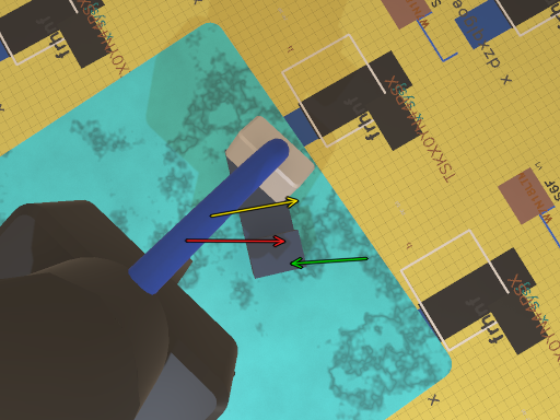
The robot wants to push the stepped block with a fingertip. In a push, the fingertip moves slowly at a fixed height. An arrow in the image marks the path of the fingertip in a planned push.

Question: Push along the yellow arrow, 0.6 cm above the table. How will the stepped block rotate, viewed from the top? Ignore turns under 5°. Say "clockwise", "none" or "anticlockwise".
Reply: clockwise
